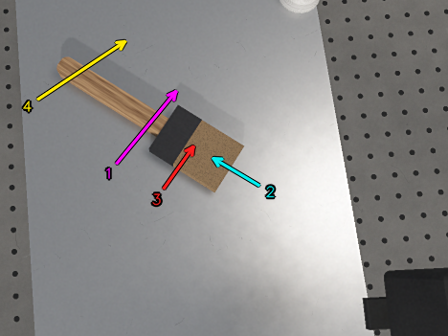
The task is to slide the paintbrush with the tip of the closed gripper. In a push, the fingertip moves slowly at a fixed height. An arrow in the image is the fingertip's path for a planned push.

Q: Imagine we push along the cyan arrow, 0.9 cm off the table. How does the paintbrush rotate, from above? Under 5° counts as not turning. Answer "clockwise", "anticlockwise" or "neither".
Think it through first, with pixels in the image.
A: The push goes from (258, 185) to (213, 158).
In the image, it goes mostly left.
The center of mass is at (162, 127).
The push's line passes through the center of mass.
Pushing left, through the center of mass, slides it with almost no turn.
Answer: neither
